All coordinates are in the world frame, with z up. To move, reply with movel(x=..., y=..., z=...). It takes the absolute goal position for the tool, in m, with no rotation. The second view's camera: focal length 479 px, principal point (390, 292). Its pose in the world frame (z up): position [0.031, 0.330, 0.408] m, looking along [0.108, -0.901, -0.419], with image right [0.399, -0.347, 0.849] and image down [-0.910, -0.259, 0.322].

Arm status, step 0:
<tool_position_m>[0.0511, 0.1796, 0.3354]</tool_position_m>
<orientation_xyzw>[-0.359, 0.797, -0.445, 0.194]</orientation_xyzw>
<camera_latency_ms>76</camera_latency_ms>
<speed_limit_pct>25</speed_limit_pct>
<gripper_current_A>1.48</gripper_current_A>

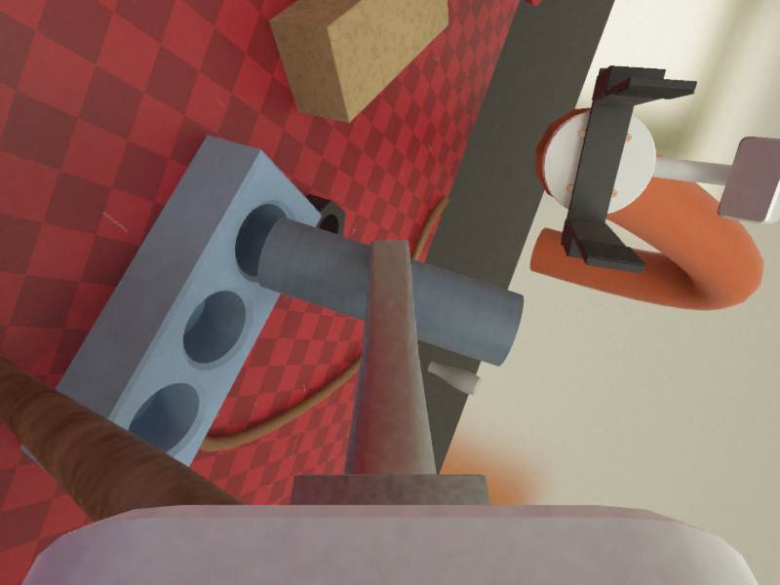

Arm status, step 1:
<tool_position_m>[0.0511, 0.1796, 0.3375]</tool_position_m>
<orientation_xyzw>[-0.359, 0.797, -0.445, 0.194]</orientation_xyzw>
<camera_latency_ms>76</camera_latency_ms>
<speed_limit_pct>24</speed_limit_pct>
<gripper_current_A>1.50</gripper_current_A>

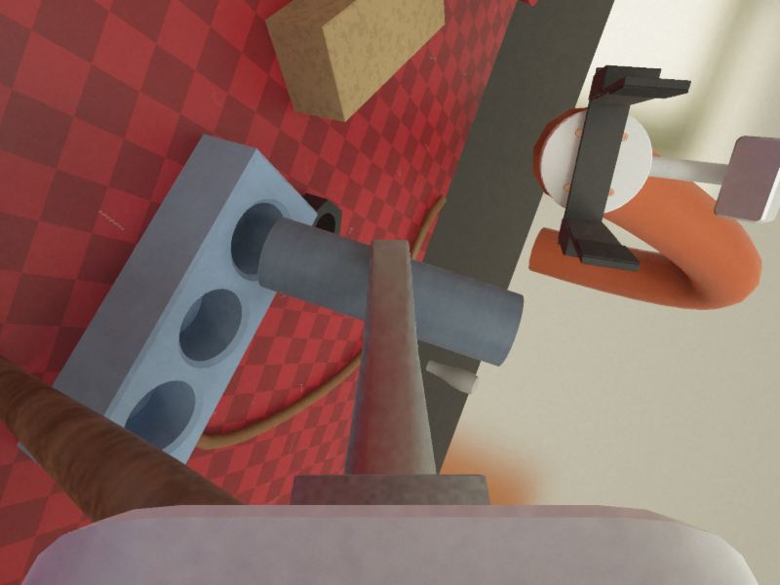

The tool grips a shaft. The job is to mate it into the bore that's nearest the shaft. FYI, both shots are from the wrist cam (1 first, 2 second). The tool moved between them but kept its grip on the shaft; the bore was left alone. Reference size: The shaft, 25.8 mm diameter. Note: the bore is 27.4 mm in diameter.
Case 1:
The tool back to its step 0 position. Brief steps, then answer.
Now at [0.0511, 0.1796, 0.3375]
Move by [0.0000, 0.0000, -0.0021]
x: 0.0511 + 0.0000 = 0.0511
y: 0.1796 + 0.0000 = 0.1796
z: 0.3375 - 0.0021 = 0.3354
Final answer: movel(x=0.0511, y=0.1796, z=0.3354)
